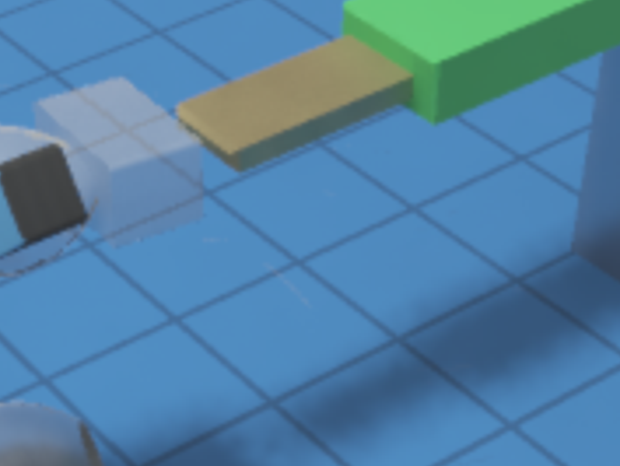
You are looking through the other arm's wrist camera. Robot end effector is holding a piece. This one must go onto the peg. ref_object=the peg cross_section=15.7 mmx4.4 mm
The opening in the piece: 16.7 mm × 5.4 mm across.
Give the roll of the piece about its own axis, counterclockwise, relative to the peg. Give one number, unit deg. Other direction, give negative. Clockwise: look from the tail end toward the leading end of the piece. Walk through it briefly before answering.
Across its leading end, its midline runs from (159, 105) to (164, 186)
Matched to the peg, that would run from (162, 107) to (162, 184)
So it's rolled about 6° counterclockwise
Final answer: 6

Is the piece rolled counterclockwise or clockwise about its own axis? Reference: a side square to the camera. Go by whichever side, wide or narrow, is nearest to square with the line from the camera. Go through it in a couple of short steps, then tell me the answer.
Across its leading end, its midline runs from (159, 105) to (164, 186)
Square to the camera, that would run from (148, 102) to (175, 190)
So it's rolled about 31° clockwise
Final answer: Clockwise

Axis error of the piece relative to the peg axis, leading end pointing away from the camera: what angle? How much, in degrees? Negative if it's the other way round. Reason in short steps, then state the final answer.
Leading end at (162, 146)
10 mm back along its center line: (102, 164)
If it were straight, that would be at (106, 169)
The difference has a component of 2.2 px away from the camera
At about 3.0 px/mm, that's 2.2 / 3.0 = 0.7 mm
Its tail end leans asin(0.7 / 10) = 4° that way, so its leading end points towards the camera
Final answer: -4

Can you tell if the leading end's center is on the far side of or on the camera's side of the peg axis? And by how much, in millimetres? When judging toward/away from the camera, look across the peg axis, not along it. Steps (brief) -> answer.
Leading end at (162, 146), peg at (202, 140)
Gap along the axis ≈ 7.4 mm
Pushed straight on, it lands at (202, 129)
Its miss has a component of 3.9 px towards the camera
Scale that way ≈ 3.27 px/mm
Offset = 3.9 / 3.27 = 1.2 mm
Final answer: Camera's side, 1.2 mm

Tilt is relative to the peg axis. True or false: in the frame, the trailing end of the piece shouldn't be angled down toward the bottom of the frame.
False

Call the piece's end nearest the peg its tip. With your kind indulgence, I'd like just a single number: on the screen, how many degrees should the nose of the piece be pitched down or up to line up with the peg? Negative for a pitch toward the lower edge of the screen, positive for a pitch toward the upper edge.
+5°
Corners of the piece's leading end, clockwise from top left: (120, 74), (202, 138), (205, 221), (126, 153)
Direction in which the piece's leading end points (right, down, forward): [0.90, -0.31, 0.32]
